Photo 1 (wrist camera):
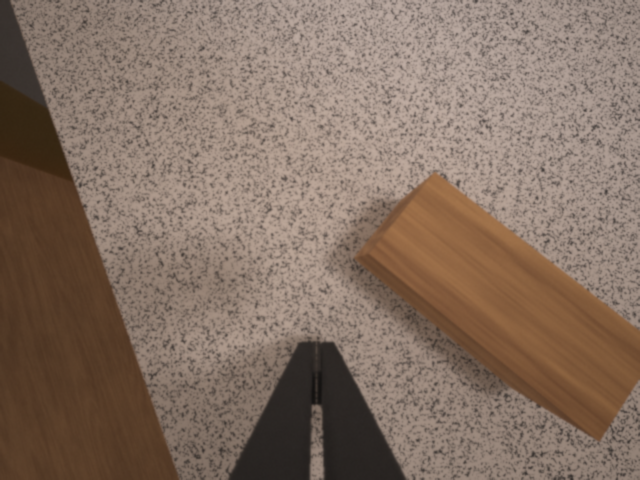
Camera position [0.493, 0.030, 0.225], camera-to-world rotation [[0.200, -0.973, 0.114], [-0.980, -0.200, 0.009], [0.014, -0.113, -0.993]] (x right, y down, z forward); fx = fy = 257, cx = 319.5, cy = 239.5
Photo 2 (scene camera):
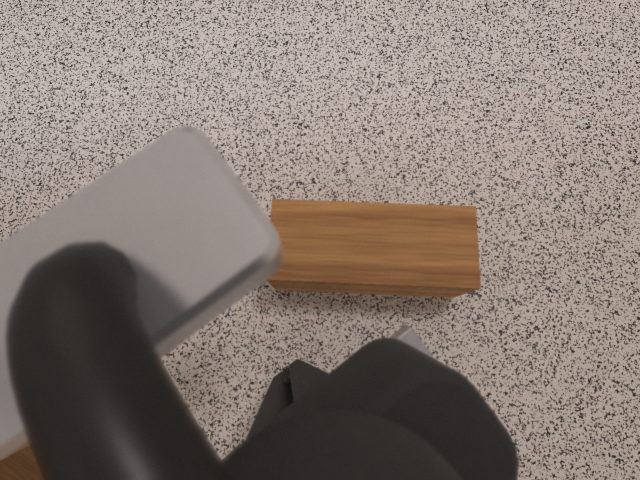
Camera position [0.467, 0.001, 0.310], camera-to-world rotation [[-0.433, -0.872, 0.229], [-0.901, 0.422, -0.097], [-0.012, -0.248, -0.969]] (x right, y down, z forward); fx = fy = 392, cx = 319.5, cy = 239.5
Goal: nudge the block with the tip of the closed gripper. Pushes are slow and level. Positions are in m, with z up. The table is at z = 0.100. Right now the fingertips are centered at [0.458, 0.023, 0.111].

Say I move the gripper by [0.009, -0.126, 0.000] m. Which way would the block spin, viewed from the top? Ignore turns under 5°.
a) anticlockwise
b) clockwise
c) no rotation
a
